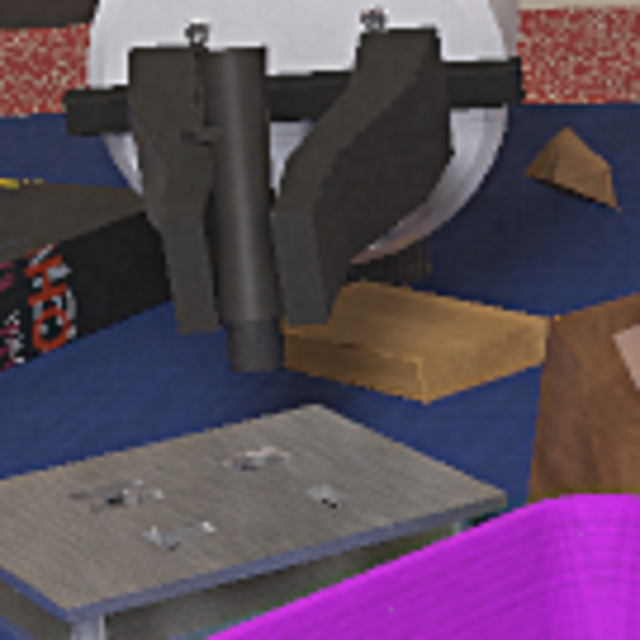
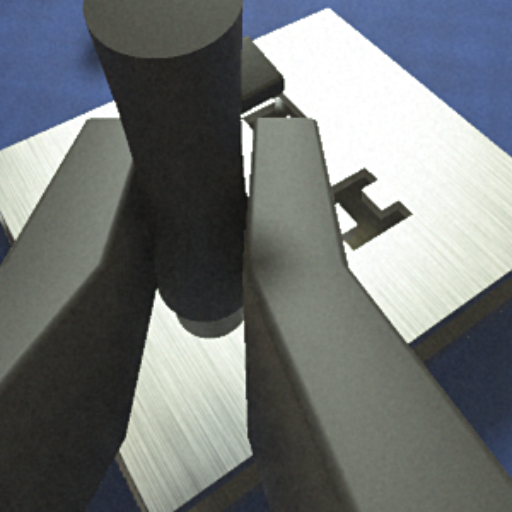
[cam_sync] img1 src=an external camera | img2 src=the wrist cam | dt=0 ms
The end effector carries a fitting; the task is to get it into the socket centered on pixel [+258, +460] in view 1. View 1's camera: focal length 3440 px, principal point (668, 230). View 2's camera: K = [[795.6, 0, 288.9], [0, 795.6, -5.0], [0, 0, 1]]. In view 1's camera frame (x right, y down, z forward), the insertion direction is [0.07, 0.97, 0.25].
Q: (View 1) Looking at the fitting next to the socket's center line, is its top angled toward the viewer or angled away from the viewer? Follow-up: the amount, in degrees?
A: away, 9 deg
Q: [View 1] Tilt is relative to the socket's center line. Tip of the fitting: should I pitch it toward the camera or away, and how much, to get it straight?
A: Away, 9°
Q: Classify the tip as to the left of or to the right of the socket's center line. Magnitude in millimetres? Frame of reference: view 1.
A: right, 1.6 mm
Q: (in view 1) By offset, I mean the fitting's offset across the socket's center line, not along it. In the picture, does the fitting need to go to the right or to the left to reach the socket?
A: It needs to go to the left.
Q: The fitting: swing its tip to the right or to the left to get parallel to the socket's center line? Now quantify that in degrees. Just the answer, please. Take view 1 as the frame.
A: right, 1 deg
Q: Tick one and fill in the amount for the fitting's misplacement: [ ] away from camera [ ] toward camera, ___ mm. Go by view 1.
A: Away from camera, 11.0 mm
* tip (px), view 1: (257, 367)
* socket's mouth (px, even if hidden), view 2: (221, 288)
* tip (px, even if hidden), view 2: (212, 301)
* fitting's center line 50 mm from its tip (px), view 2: (172, 49)
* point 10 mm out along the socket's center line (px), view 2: (217, 247)
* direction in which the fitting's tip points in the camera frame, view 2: [0.00, 0.70, 0.71]
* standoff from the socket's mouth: 13.6 mm
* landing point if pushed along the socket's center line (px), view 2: (218, 358)
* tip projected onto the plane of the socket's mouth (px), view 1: (265, 441)
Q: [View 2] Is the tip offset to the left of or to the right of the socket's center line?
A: left
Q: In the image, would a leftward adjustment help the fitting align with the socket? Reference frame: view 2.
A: No
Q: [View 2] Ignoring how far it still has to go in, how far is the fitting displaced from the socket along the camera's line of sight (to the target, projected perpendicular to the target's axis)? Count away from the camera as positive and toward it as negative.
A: -11.0 mm
